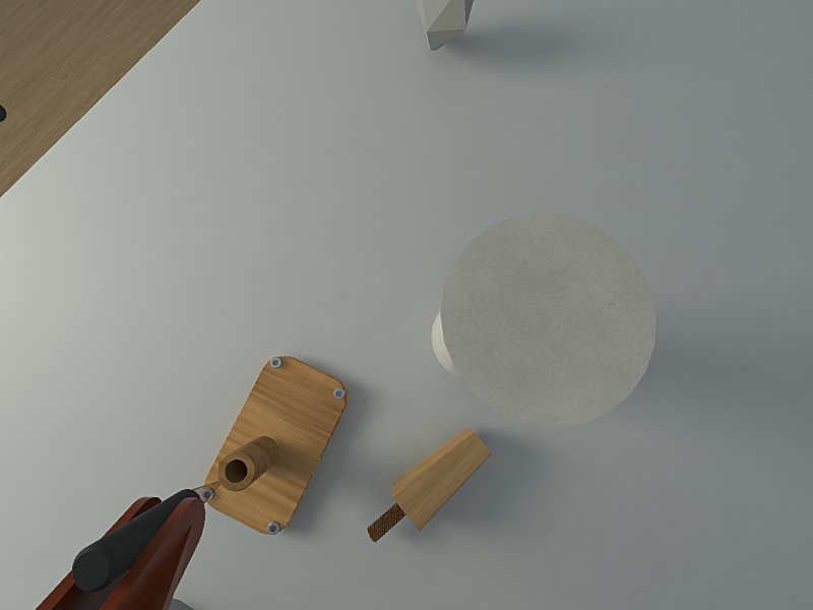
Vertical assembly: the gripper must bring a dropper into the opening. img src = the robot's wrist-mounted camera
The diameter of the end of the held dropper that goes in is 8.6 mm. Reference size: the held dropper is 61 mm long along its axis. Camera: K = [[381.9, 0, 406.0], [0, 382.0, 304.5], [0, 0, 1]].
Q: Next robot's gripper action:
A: It's lined up and straight, so slide it straight in.

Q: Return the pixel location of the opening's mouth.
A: (236, 471)

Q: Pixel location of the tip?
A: (218, 483)

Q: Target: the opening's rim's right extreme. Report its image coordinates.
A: (247, 471)

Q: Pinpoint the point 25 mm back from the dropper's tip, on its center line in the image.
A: (181, 508)

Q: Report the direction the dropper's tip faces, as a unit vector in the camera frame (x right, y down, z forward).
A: [-0.01, 0.14, 0.99]

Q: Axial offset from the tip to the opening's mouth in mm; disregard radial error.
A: 16.2 mm

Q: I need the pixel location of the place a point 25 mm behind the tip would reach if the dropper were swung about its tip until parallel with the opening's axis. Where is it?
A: (181, 508)

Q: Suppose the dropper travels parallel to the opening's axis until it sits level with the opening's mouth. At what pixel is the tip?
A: (236, 471)

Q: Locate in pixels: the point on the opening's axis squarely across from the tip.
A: (218, 483)
